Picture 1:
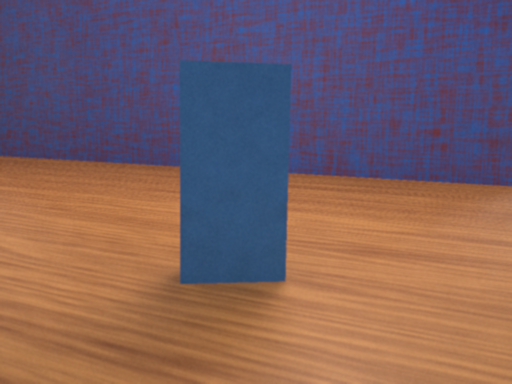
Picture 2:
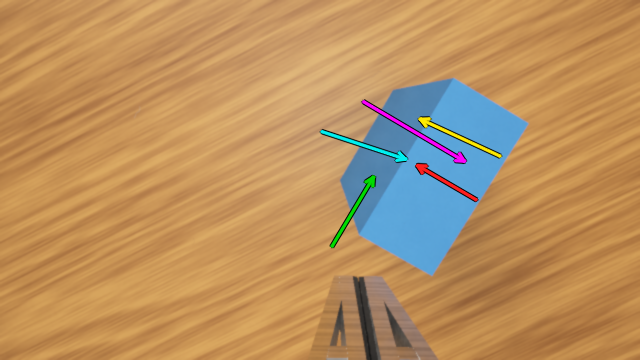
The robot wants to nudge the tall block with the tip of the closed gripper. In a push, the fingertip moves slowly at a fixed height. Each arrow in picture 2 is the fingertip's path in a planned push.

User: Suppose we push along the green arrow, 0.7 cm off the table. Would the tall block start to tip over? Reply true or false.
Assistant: false
